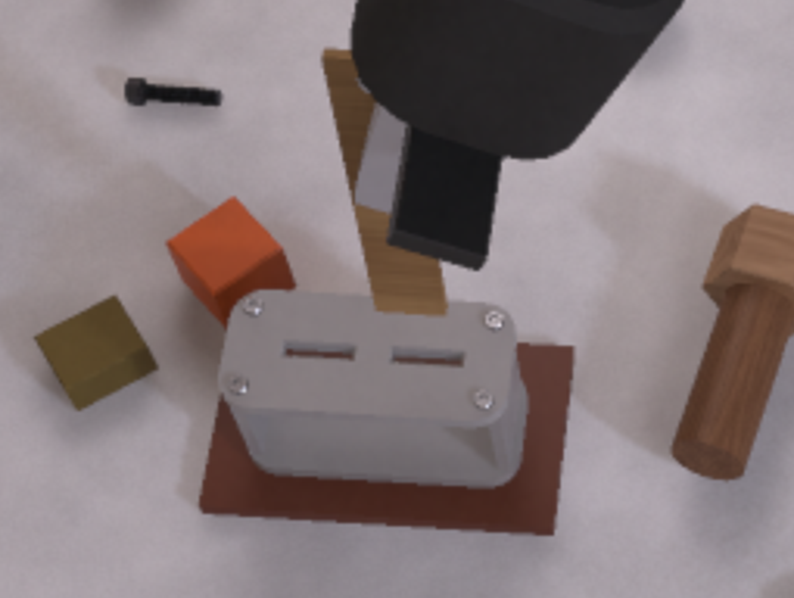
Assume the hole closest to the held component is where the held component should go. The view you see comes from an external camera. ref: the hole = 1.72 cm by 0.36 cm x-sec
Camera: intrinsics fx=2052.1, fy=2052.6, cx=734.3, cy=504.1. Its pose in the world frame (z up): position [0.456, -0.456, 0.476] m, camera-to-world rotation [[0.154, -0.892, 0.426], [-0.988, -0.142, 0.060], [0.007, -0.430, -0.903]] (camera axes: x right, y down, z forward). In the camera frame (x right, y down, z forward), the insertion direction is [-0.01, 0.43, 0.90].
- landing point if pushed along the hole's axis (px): (423, 352)
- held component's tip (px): (411, 309)
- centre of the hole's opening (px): (426, 356)
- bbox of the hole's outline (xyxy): [390, 348, 462, 365]
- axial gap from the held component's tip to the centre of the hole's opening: 20.2 mm

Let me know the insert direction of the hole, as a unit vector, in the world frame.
[0.00, 0.00, -1.00]
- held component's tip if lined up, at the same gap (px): (415, 314)

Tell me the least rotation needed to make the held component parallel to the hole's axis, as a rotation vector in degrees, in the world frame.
[1, -7, 0]

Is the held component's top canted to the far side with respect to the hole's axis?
yes

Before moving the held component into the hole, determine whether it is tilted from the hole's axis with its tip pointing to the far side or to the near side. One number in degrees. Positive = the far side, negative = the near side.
-7

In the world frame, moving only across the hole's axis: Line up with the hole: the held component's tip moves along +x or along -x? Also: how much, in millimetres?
-x, 1.0 mm

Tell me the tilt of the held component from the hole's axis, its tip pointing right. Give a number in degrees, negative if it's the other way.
-2

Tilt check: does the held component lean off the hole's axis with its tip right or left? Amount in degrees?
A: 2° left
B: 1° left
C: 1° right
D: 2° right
A
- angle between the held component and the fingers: 27°

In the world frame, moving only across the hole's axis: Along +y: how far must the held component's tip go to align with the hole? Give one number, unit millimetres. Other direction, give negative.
-1.1
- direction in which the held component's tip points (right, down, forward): [-0.01, 0.54, 0.84]
